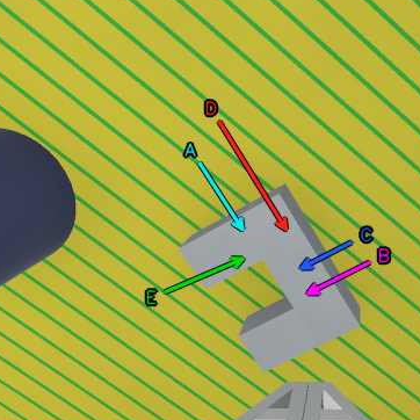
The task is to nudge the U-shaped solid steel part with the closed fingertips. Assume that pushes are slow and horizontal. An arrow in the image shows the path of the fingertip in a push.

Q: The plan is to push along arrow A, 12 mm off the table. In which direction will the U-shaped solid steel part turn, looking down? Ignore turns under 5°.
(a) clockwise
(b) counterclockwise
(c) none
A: c
